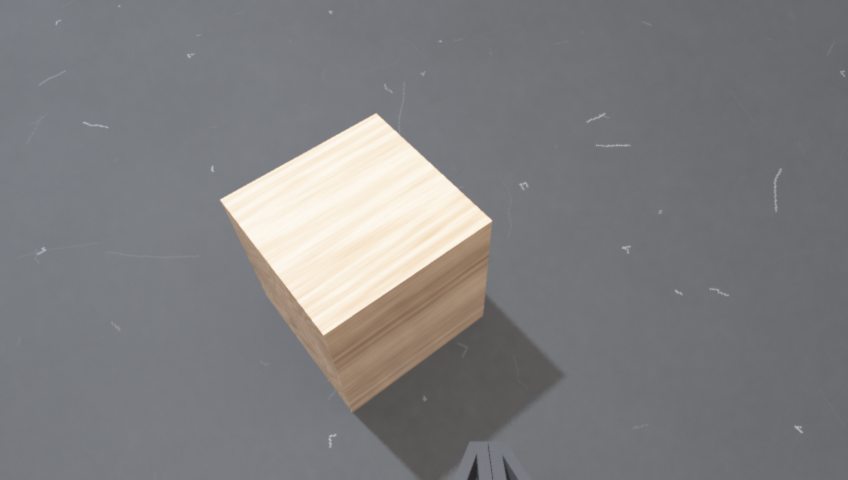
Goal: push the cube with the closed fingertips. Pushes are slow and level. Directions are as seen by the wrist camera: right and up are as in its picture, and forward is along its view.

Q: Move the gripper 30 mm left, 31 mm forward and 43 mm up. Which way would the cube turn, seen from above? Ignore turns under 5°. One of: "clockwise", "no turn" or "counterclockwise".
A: no turn
